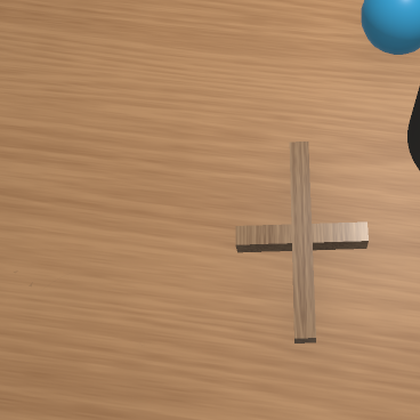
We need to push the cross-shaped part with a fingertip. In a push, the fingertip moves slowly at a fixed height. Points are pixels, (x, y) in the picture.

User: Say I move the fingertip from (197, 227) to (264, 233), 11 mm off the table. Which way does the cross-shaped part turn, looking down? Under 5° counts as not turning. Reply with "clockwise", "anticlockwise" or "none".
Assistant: none
